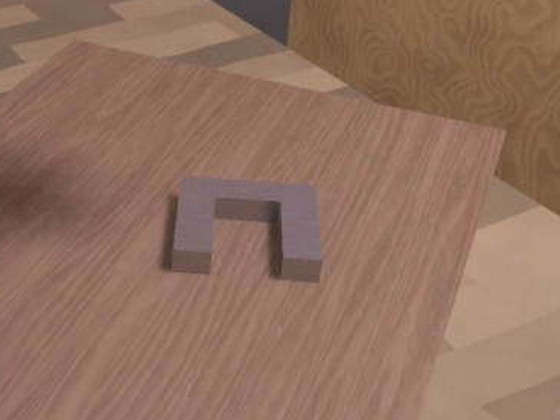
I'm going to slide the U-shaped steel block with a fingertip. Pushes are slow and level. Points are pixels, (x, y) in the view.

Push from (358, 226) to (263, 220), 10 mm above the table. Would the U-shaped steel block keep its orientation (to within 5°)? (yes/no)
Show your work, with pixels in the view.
In the view, it goes mostly left.
The center of mass is at (246, 221).
The push's line passes through the center of mass.
Pushing left, through the center of mass, slides it with almost no turn.
Answer: yes
